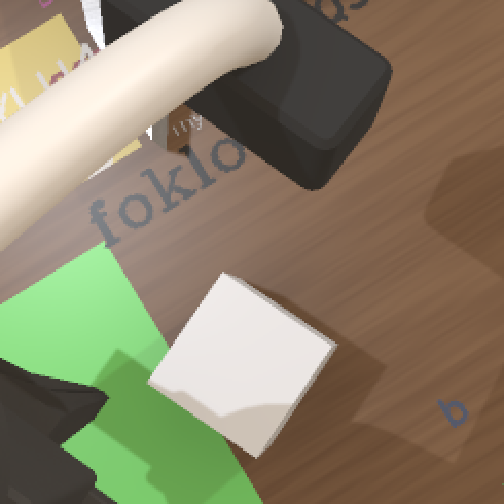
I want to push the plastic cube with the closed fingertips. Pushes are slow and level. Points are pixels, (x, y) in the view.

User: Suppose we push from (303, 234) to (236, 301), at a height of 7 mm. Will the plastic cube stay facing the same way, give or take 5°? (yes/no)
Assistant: no
